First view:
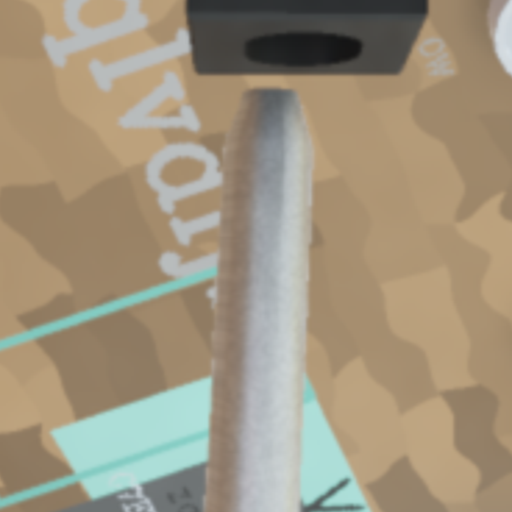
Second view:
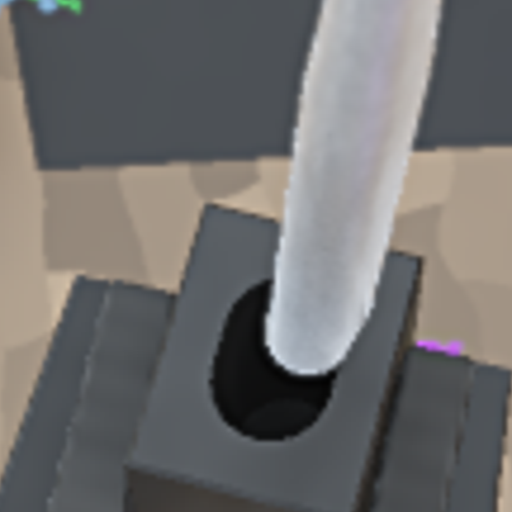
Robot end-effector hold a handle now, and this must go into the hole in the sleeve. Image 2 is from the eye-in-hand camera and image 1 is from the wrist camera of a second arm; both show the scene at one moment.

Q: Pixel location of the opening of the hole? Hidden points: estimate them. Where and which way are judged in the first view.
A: (302, 50)
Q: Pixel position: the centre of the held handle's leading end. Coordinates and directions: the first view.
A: (269, 91)
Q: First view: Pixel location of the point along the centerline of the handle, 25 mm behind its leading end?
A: (253, 461)
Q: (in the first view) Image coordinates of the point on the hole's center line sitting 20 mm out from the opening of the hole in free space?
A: (304, 342)
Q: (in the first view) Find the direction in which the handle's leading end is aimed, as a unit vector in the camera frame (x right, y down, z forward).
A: [0.04, -0.97, 0.24]
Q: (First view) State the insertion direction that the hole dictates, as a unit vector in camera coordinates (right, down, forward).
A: [-0.01, -0.95, 0.31]
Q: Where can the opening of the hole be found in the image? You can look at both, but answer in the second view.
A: (277, 358)
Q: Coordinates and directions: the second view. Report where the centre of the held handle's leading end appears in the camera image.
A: (316, 334)
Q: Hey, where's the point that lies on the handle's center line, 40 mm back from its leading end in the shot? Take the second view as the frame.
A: (362, 100)
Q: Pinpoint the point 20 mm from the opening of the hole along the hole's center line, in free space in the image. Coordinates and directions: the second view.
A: (274, 276)
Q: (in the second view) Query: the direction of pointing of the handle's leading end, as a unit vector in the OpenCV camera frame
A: [-0.13, 0.52, 0.85]
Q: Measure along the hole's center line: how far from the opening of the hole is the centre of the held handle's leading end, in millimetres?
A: 3 mm
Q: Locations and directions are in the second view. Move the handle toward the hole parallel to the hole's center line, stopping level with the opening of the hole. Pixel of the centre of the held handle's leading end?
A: (316, 344)
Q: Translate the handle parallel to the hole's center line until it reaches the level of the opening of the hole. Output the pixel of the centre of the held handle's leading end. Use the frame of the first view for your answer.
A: (270, 54)
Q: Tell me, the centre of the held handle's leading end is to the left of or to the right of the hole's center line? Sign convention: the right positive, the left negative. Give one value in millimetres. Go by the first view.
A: -2
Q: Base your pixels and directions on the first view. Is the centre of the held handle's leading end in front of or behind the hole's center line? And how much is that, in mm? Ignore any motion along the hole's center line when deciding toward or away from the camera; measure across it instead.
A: Behind, 1 mm
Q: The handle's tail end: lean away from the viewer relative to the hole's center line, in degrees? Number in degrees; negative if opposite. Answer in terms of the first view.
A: 4
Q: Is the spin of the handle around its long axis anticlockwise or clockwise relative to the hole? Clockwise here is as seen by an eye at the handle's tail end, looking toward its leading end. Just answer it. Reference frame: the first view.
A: Clockwise
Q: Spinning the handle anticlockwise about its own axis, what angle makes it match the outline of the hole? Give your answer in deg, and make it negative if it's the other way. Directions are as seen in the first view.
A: 16
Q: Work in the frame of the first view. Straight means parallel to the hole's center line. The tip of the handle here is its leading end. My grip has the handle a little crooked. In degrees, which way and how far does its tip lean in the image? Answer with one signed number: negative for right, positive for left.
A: -2°
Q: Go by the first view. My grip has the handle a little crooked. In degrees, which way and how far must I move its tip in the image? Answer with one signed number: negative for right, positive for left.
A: 2°
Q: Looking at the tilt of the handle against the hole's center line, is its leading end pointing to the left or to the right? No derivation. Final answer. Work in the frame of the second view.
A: Left
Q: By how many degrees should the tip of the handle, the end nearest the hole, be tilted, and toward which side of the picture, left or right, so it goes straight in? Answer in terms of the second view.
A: 3° to the right
